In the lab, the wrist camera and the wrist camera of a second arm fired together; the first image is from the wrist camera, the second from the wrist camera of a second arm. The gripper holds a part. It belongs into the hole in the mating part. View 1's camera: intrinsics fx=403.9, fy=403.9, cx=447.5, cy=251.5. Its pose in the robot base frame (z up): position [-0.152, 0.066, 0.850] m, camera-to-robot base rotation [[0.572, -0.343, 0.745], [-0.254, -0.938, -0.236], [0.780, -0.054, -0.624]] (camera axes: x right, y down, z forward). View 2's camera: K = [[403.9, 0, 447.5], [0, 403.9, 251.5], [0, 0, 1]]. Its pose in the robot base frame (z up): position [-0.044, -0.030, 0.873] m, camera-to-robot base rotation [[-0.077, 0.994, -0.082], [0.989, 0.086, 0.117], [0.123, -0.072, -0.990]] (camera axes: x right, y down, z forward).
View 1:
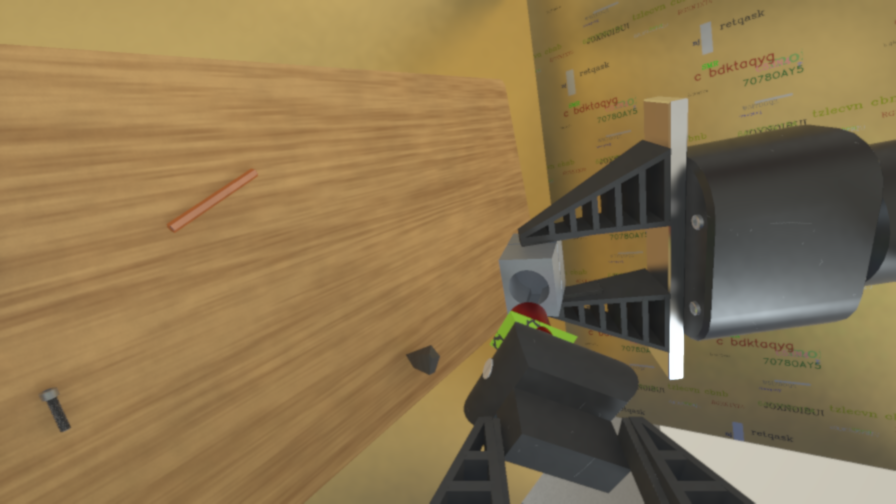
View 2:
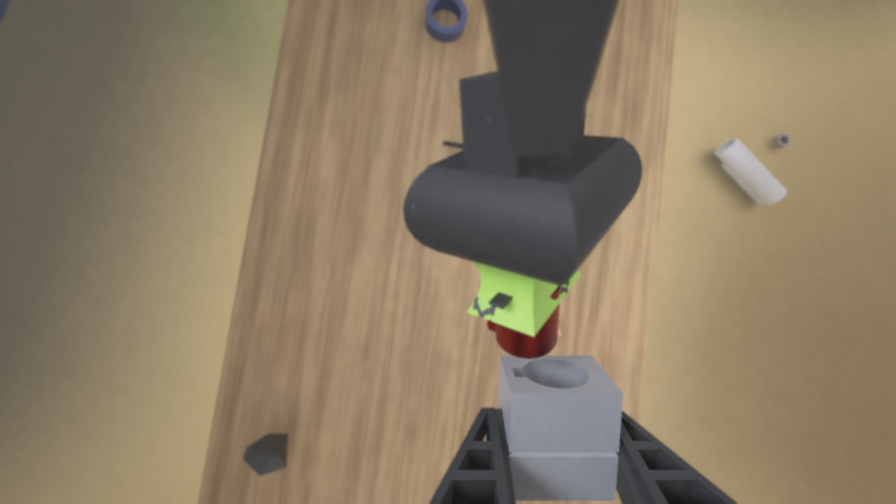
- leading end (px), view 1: [526, 317]
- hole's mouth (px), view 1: [528, 288]
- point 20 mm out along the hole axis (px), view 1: [518, 317]
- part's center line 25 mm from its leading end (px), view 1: [539, 365]
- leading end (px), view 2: [526, 338]
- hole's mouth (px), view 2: [555, 372]
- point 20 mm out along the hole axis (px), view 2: [558, 292]
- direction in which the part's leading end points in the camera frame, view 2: [0.07, 0.88, 0.48]
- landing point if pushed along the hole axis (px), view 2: [524, 372]
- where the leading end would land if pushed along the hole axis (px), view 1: [530, 305]
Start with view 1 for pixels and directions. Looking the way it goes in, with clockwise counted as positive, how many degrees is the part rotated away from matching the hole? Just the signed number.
+36
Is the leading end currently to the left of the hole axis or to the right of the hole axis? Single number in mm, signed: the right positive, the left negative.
2.8
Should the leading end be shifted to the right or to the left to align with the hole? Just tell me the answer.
left
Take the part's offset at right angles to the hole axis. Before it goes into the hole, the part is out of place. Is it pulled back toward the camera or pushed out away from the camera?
Pushed out
